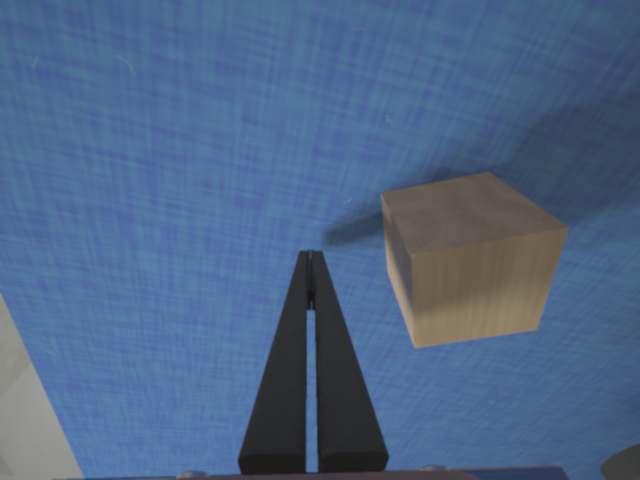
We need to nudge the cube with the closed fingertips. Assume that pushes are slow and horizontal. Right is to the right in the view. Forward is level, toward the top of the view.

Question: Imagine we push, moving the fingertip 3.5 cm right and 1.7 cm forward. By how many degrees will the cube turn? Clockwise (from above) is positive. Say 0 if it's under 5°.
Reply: 19

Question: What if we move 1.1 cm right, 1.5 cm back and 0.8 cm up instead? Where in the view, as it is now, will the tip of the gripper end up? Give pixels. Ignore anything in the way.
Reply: [339, 297]
